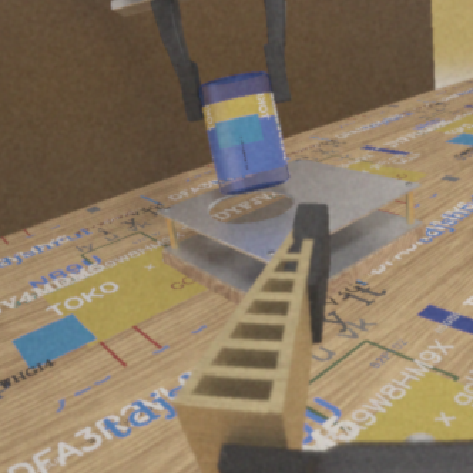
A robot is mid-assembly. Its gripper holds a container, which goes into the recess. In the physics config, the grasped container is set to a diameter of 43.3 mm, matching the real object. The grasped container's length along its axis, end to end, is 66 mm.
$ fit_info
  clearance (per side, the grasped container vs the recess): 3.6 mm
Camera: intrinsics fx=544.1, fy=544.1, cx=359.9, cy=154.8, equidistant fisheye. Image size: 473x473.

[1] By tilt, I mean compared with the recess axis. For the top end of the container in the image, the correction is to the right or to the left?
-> right
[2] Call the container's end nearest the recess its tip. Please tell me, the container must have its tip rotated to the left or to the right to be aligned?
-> To the left.
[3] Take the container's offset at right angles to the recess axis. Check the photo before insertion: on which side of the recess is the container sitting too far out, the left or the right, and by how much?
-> The right, 4.6 mm
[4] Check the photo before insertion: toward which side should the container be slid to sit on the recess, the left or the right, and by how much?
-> The left, 4.6 mm
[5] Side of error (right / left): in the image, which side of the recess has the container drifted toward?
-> Right
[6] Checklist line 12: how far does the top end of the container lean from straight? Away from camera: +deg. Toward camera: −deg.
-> 14°
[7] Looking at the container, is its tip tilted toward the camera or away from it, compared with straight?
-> toward
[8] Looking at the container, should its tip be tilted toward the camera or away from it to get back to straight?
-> away
